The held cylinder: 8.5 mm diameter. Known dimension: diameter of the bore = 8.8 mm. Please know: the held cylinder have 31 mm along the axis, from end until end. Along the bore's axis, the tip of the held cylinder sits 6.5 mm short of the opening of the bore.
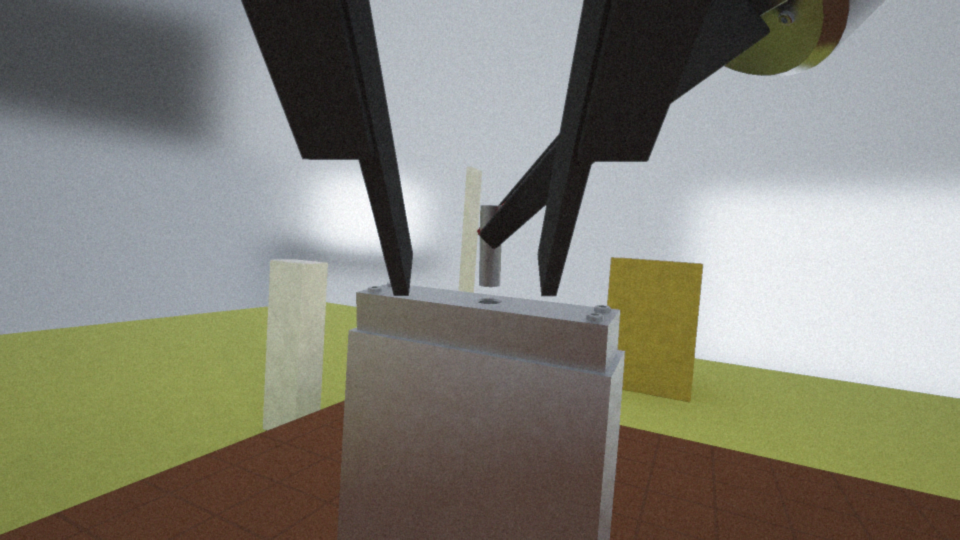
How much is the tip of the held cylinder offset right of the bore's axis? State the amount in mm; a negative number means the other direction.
0
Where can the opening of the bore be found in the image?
[489, 301]
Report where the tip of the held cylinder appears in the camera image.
[489, 285]
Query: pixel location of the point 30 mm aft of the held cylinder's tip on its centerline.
[491, 208]
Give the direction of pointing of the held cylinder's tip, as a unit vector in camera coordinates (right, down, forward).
[-0.02, 0.99, 0.17]
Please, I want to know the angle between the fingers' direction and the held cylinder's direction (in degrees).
43°
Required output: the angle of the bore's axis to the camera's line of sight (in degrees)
77°
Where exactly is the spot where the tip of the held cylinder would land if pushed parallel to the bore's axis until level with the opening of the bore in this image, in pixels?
[489, 301]
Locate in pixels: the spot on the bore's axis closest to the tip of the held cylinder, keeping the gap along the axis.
[489, 285]
